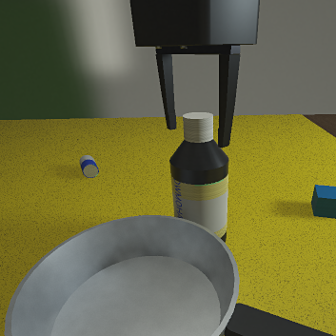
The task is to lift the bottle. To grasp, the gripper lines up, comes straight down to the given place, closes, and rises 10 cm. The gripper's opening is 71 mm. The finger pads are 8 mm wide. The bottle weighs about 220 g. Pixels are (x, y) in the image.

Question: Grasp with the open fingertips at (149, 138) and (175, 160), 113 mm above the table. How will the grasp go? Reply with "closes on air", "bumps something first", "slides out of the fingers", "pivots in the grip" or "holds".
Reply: closes on air
